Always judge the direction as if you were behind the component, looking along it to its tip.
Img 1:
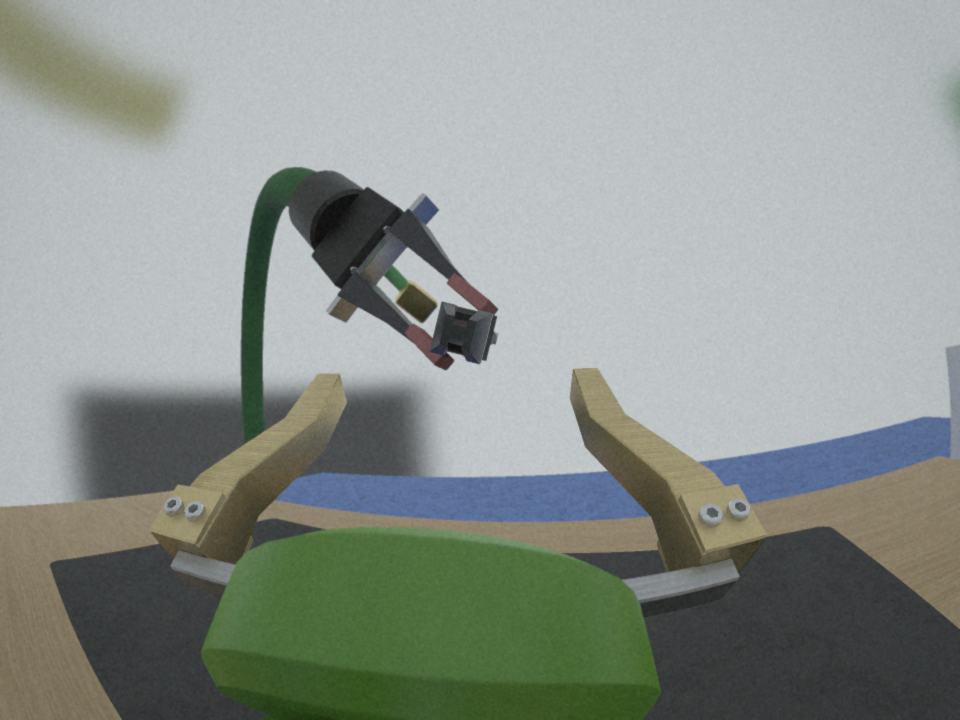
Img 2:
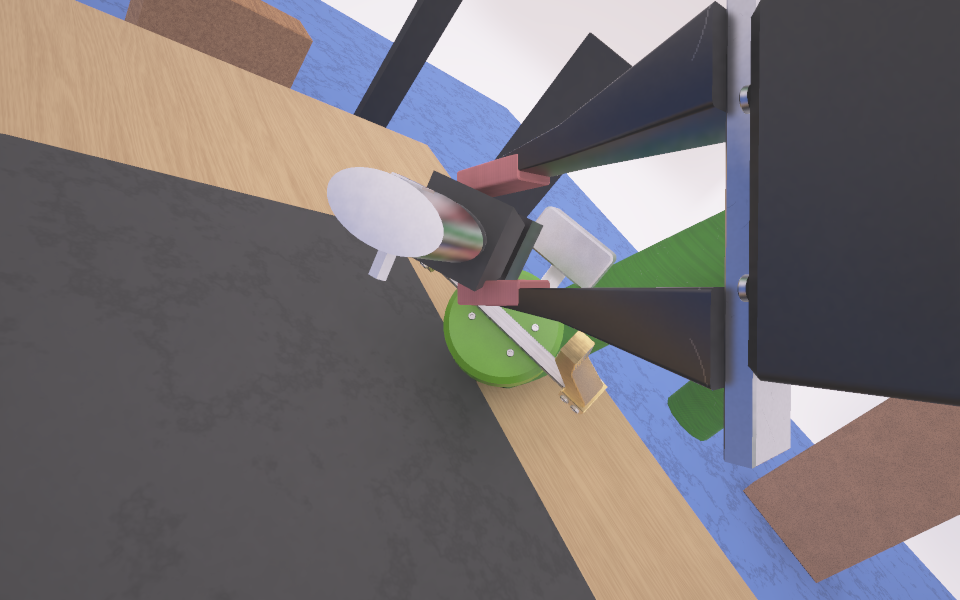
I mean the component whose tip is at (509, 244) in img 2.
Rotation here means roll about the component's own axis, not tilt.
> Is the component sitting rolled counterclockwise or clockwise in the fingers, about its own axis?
clockwise
